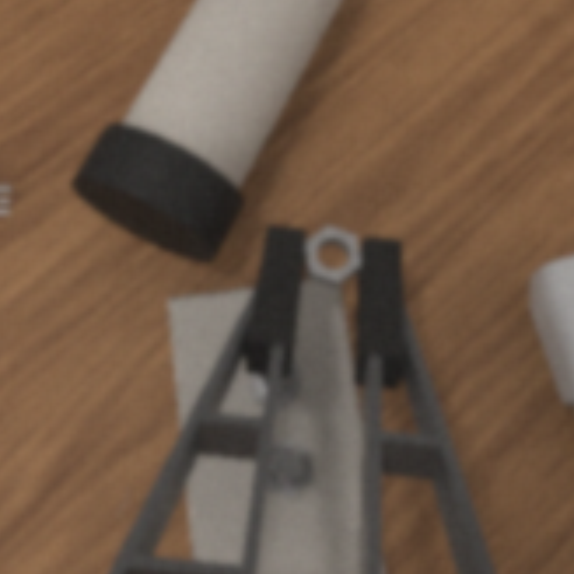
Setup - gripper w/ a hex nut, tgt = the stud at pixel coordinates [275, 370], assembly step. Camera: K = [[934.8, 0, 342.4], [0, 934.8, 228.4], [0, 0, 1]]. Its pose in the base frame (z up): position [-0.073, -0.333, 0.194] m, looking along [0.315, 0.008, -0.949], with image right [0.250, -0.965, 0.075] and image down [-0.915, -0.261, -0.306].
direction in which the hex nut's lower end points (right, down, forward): [-0.07, 0.31, 0.95]
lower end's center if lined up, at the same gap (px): [276, 368]
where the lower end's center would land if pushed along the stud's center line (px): [330, 263]
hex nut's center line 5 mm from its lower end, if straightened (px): [333, 253]

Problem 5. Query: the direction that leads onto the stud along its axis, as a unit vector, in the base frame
[0.00, 0.00, -1.00]

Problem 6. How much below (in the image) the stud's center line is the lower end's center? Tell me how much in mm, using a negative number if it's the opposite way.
-21

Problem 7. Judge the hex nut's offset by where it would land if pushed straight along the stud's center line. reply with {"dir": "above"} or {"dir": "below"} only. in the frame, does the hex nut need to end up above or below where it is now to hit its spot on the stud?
{"dir": "below"}

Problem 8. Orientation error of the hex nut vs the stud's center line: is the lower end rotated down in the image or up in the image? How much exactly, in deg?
Hard to tell from this view: somewhere between 18 degrees up and 12 degrees down. A closer look or another angle would help.

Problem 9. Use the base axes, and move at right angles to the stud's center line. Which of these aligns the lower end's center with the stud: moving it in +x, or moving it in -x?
-x

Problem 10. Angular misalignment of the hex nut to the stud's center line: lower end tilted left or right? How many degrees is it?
Unclear from this view: somewhere between 22 degrees left and 8 degrees right. I'd look again from closer, or from another side.
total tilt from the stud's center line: 0 degrees
